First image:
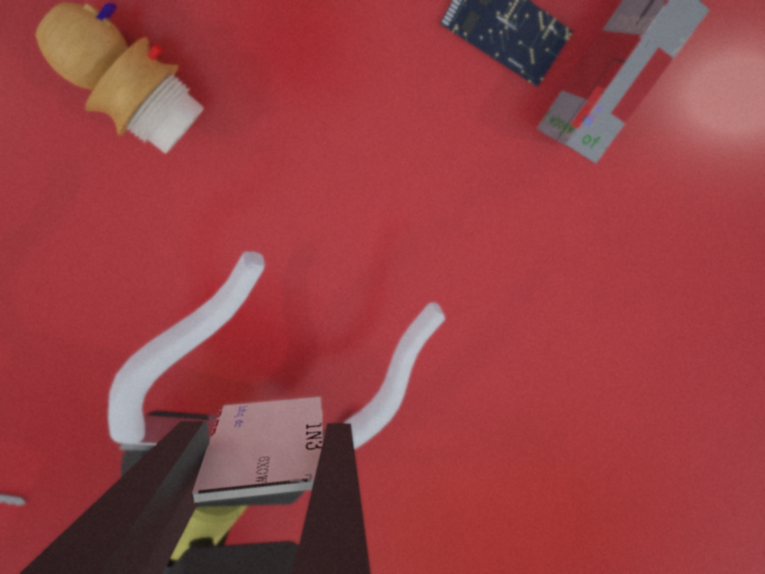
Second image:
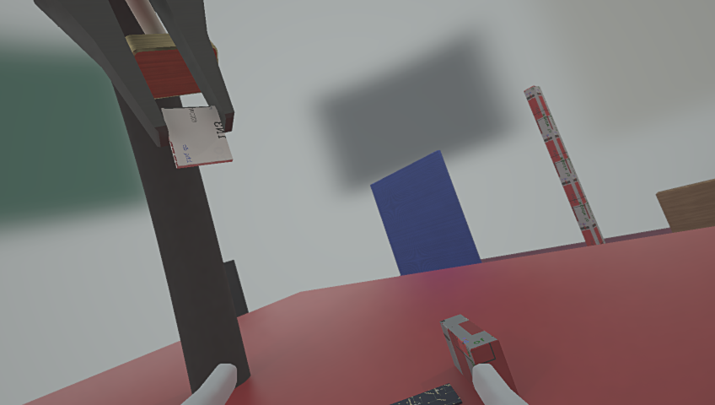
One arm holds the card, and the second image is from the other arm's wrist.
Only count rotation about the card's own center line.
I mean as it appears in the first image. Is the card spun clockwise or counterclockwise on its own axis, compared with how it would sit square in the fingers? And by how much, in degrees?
2.1° counterclockwise
